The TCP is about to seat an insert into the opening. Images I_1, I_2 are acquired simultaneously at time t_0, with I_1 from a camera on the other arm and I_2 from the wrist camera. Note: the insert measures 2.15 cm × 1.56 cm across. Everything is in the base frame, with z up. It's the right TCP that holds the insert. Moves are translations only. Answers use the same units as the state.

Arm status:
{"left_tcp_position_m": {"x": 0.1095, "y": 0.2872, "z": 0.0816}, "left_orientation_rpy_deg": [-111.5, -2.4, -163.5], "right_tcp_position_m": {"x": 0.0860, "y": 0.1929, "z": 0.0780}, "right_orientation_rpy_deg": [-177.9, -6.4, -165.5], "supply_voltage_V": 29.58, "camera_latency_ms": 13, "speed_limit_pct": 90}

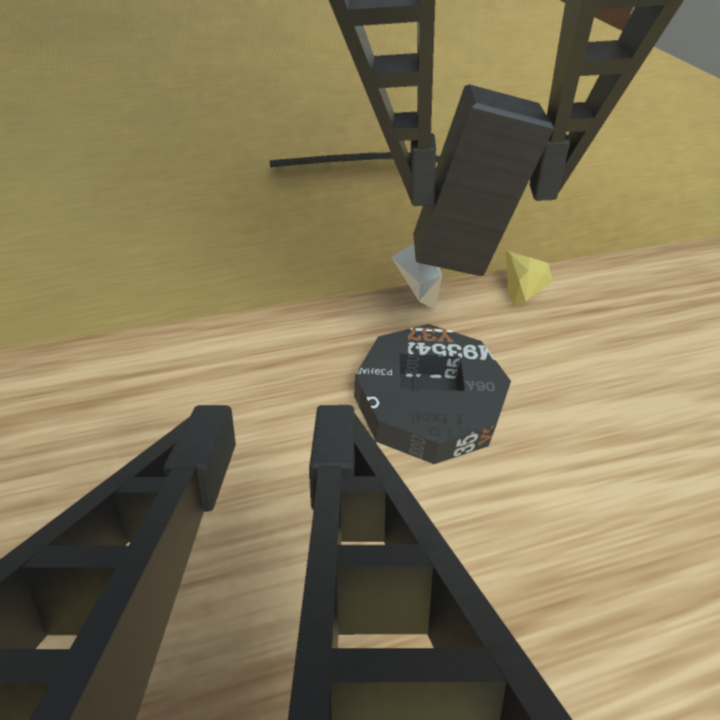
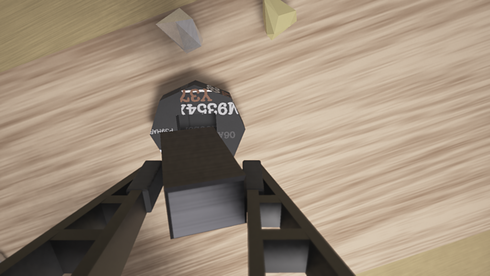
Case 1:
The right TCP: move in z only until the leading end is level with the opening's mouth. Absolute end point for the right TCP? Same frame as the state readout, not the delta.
{"x": 0.0860, "y": 0.1929, "z": 0.0341}
